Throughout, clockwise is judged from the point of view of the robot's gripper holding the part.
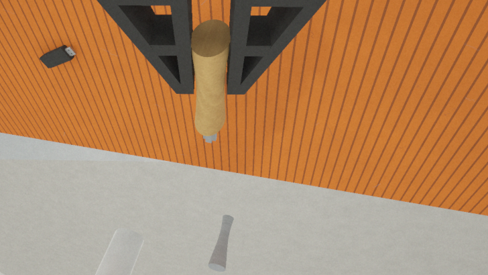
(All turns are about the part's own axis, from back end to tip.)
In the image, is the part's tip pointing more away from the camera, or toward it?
away
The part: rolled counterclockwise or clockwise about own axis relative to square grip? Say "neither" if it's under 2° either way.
clockwise
